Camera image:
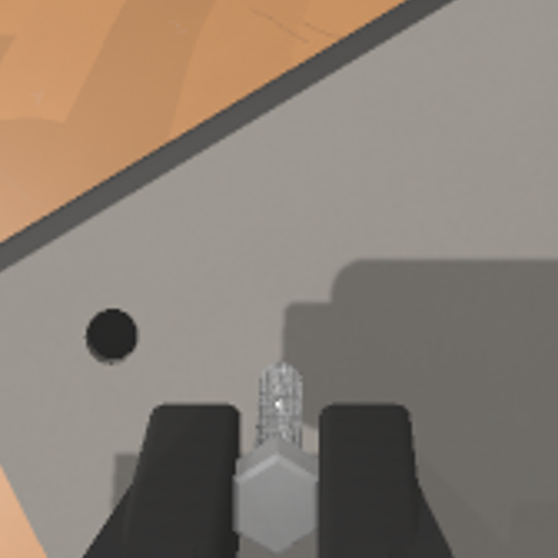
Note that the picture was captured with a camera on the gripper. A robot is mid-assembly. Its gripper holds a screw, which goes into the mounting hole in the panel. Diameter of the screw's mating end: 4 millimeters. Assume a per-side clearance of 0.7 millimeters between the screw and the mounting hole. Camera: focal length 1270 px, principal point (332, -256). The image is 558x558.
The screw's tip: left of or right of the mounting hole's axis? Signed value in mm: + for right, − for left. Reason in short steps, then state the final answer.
Tip at (280, 383), mounting hole at (111, 336)
Gap along the axis ≈ 11.8 mm
Pushed straight in, it lands at (285, 341)
Its miss has a component of 166.9 px right
Scale that way ≈ 9.89 px/mm
Offset = 166.9 / 9.89 = 16.9 mm
Answer: 16.9

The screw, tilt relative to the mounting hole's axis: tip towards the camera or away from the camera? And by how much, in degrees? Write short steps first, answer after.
If it were straight, the screw would be seen about 19° from end-on
It's seen about 20° from end-on
Its rear end leans 20 - 19 = 1° away from the camera, so its tip points towards the camera
Answer: 1° towards

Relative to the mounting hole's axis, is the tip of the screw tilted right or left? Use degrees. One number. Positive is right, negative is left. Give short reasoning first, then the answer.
Tip at (280, 383)
20 mm back along its center line: (277, 483)
If it were straight, that would be at (270, 476)
The difference has a component of 8.7 px right
At about 13.15 px/mm, that's 8.7 / 13.15 = 0.7 mm
Its rear end leans asin(0.7 / 20) = 2° that way, so its tip points left
Answer: -2
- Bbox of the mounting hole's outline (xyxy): [85, 308, 138, 364]
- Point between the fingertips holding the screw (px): (280, 468)
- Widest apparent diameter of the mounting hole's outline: 56 px
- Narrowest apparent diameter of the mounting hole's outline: 52 px
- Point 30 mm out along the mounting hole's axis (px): (45, 459)
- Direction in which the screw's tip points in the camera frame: [-0.03, 0.12, 0.99]
